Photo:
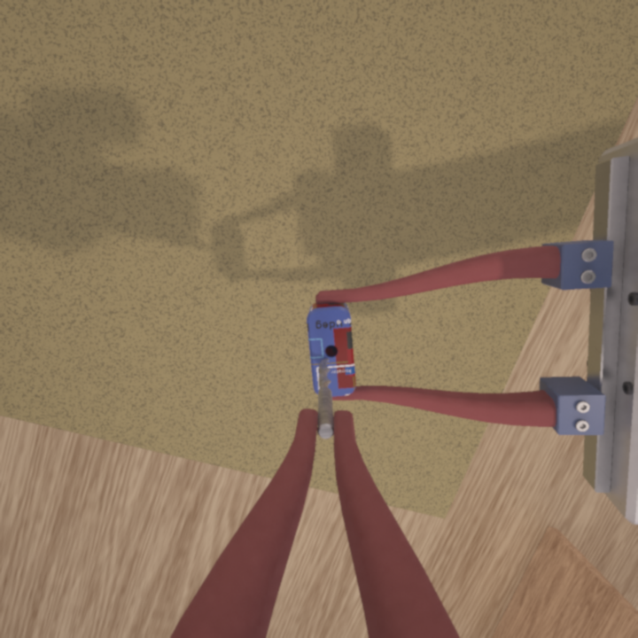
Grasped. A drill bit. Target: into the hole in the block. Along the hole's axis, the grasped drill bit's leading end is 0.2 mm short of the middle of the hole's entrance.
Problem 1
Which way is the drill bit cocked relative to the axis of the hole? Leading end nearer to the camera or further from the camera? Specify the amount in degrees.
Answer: Nearer, 2 deg
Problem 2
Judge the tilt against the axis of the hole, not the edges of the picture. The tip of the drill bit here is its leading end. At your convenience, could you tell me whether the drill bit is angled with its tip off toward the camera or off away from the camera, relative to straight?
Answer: Toward
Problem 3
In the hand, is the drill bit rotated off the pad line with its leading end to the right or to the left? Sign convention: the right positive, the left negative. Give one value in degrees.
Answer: -2
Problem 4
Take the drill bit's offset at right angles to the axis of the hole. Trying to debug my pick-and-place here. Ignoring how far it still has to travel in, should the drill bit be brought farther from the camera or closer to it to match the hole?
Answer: Closer
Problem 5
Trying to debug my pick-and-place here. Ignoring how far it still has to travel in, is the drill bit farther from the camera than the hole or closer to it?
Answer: Farther
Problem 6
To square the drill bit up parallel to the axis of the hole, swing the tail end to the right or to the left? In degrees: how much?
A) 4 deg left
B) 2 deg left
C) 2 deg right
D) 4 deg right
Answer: B
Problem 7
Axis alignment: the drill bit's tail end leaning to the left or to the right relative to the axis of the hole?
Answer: Right
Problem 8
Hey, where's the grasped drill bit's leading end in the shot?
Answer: [324, 361]
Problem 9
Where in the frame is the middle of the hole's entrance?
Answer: [331, 351]
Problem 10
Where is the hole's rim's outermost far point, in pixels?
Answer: [331, 357]
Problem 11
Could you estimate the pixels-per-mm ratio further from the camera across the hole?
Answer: 2.2
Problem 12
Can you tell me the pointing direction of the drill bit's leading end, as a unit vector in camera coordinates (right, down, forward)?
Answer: [0.01, -0.23, 0.97]
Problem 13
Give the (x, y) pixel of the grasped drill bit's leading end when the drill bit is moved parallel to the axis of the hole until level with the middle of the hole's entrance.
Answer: [324, 361]
